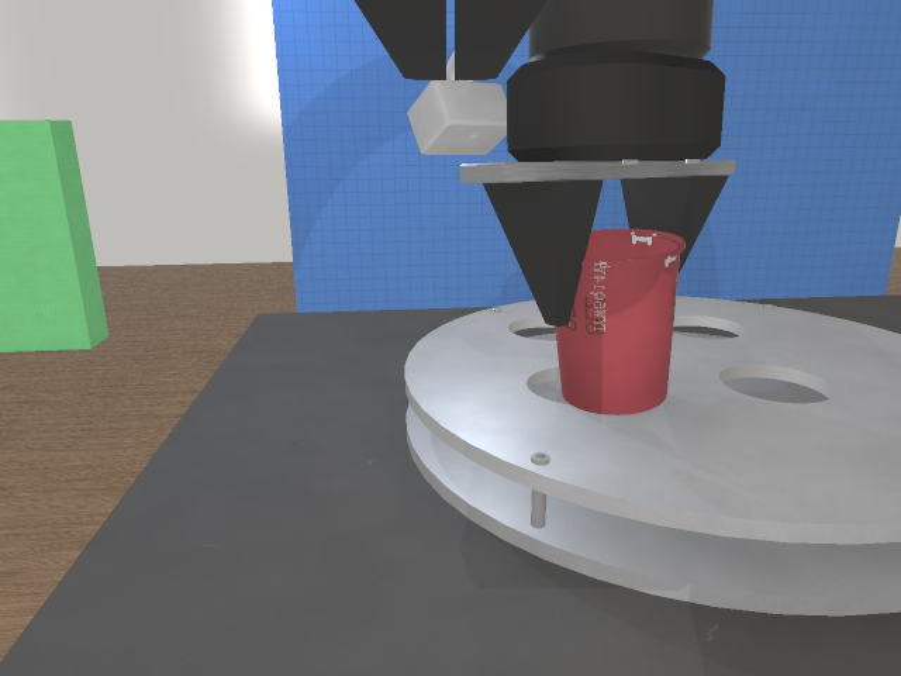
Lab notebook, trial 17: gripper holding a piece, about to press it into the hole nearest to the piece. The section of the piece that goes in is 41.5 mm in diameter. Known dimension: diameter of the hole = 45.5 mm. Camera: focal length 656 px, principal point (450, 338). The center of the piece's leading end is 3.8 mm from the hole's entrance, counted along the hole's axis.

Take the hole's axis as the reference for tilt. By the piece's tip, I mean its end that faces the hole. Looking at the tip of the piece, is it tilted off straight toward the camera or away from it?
Away
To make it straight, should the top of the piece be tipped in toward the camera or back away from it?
It should be tipped 4 degrees back away from the camera.
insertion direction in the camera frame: [0.01, 0.95, 0.30]
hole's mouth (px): (579, 384)
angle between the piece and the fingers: 8°
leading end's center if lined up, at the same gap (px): (579, 376)
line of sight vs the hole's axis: 69°
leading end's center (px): (613, 391)
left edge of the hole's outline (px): (527, 380)
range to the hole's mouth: 29.1 cm
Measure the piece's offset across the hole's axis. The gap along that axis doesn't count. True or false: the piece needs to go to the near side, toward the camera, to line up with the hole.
False
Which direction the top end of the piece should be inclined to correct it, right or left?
It should be inclined to the right.
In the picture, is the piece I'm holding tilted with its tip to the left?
No
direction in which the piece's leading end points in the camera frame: [0.09, 0.93, 0.35]
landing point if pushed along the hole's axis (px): (612, 400)
